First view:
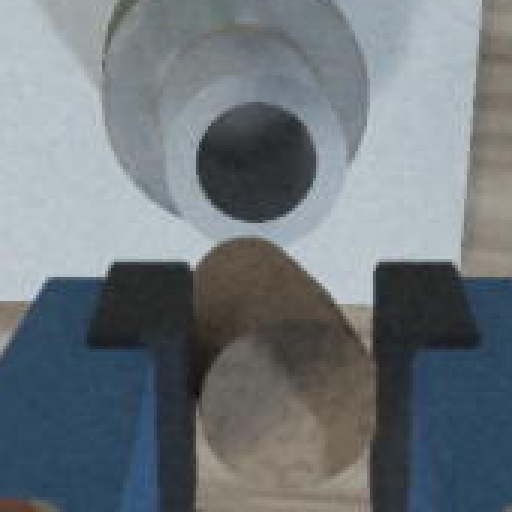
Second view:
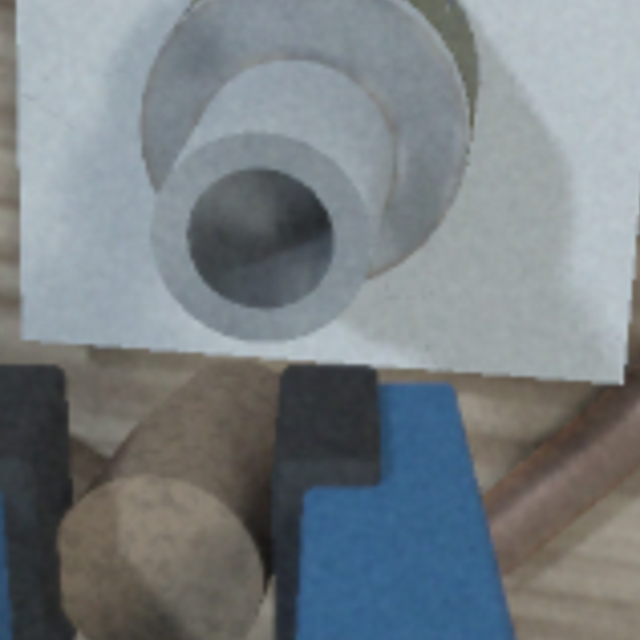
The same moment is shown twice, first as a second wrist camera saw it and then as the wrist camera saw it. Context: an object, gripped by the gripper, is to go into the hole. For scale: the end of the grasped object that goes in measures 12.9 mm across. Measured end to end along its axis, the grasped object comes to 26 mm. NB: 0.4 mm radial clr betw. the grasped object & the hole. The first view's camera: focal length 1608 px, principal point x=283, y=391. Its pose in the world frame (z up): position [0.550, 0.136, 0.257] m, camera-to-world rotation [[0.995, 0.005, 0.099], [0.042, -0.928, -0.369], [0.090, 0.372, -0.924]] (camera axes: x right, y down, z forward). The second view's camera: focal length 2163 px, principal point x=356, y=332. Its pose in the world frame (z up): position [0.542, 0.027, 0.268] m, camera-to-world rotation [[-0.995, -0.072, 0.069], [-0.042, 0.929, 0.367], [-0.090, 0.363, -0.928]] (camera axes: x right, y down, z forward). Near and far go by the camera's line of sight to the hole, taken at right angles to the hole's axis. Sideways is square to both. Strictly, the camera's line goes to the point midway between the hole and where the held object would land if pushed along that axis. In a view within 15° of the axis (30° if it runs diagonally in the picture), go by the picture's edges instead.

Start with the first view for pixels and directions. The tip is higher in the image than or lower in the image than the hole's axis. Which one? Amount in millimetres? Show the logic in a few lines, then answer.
Tip at x=245, y=290, hole at x=256, y=163
Gap along the axis ≈ 43.0 mm
Pushed straight in, it lands at x=218, y=169
Its miss has a component of 5.4 px toward the bottom of the picture
Scale that way ≈ 8.73 px/mm
Offset = 5.4 / 8.73 = 0.6 mm
Answer: 0.6 mm lower
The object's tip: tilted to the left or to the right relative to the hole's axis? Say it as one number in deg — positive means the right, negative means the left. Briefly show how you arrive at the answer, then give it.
Tip at x=245, y=290
20 mm back along its center line: x=280, y=376
If it were straight, that would be at x=263, y=372
The difference has a component of 17.8 px to the right
At about 13.1 px/mm, that's 17.8 / 13.1 = 1.4 mm
Its rear end leans asin(1.4 / 20) = 4° that way, so its tip points to the left
Answer: -4
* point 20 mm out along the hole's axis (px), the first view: x=271, y=211
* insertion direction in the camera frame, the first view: [-0.09, -0.37, 0.92]
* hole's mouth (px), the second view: x=260, y=239
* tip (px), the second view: x=241, y=421
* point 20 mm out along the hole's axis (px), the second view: x=229, y=316
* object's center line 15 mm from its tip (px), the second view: x=195, y=506
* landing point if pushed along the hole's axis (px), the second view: x=306, y=234
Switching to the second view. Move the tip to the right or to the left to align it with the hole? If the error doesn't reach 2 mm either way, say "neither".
left
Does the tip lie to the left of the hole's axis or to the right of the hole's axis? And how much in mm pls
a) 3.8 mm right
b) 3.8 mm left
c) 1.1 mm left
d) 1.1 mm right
a
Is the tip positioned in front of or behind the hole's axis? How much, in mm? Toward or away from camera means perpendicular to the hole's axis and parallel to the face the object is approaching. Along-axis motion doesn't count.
2.1 mm in front
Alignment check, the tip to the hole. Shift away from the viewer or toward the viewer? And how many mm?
2.1 mm away
